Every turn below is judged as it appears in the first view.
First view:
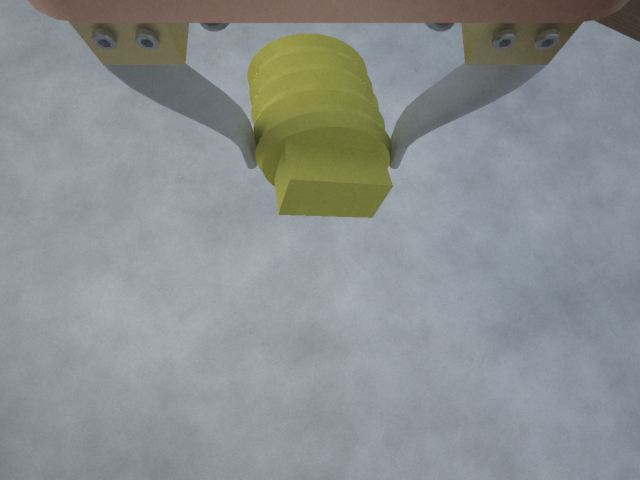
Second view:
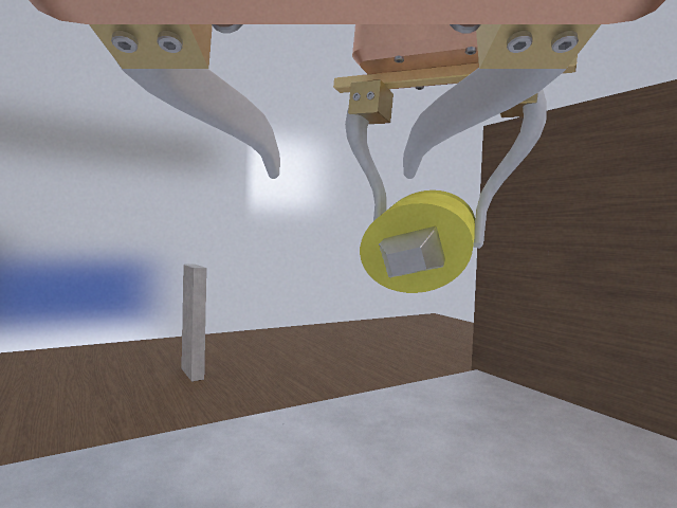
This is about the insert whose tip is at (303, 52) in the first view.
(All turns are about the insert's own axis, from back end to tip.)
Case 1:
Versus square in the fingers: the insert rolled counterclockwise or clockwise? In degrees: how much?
16.0 deg clockwise
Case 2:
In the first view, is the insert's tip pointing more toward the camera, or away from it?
away
